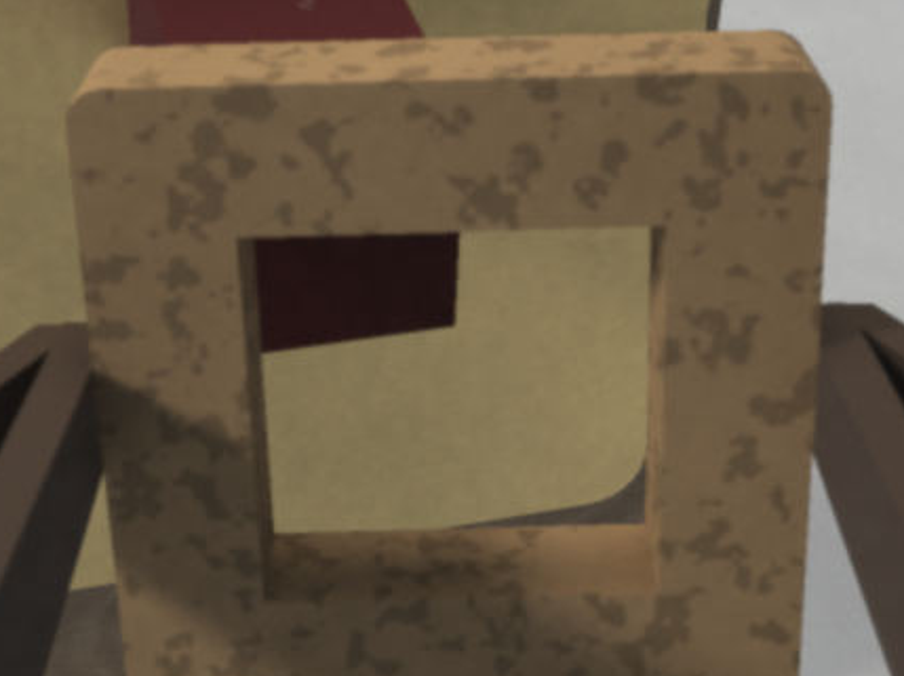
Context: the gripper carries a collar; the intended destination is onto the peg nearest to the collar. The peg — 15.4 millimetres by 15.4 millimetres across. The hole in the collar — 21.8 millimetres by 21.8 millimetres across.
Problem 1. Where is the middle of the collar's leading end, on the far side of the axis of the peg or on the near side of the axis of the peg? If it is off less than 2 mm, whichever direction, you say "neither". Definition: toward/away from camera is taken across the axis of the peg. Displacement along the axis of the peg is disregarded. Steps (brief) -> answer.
Leading end at (455, 361), peg at (334, 242)
Gap along the axis ≈ 9.3 mm
Pushed straight on, it lands at (414, 265)
Its miss has a component of 51.4 px to the far side
Scale that way ≈ 13.08 px/mm
Offset = 51.4 / 13.08 = 3.9 mm
Answer: Far side
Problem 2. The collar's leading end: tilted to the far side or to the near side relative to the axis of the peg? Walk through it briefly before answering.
Leading end at (455, 361)
10 mm back along its center line: (457, 444)
If it were straight, that would be at (505, 480)
The difference has a component of 41.8 px to the near side
At about 13.39 px/mm, that's 41.8 / 13.39 = 3.1 mm
Its rear end leans asin(3.1 / 10) = 18° that way, so its leading end points to the far side
Answer: Far side
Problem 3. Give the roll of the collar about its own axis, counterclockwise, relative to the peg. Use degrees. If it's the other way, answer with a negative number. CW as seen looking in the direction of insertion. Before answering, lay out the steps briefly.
Across its leading end, its midline runs from (120, 370) to (789, 352)
Matched to the peg, that would run from (120, 361) to (789, 361)
So it's rolled about 2° counterclockwise
Answer: 2
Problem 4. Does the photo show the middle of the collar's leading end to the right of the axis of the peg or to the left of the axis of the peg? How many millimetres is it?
3.9 mm right
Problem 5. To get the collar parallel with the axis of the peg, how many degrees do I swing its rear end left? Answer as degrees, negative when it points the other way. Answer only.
-10
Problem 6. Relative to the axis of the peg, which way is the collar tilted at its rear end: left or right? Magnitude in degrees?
10 degrees left
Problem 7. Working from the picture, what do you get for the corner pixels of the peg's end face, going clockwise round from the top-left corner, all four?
(198, 147), (466, 116), (455, 326), (209, 361)
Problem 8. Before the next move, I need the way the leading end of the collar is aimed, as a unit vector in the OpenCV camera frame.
[-0.01, -0.40, 0.92]
